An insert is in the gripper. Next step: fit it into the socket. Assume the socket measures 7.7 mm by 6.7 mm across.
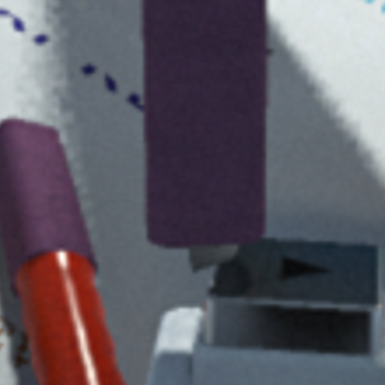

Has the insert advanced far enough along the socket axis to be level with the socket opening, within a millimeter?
Yes
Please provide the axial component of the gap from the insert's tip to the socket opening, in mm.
0.4 mm
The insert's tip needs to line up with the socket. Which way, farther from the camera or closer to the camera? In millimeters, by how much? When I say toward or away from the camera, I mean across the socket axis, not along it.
Closer, 1.0 mm
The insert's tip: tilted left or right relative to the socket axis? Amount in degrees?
Right, 1 degree
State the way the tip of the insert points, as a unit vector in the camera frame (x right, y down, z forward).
[-0.02, 0.97, 0.24]
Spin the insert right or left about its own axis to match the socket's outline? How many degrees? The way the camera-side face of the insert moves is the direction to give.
Can't tell exactly from this view: somewhere between 33 degrees left and 4 degrees left. I'd look again from closer, or from another side.
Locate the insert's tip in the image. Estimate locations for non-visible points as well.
(205, 260)
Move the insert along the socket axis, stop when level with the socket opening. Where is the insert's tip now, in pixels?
(205, 263)
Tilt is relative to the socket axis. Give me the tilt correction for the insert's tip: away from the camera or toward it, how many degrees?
Toward the camera, 5°
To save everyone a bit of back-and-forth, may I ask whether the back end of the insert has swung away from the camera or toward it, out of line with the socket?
Toward
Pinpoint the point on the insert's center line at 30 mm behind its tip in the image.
(204, 31)
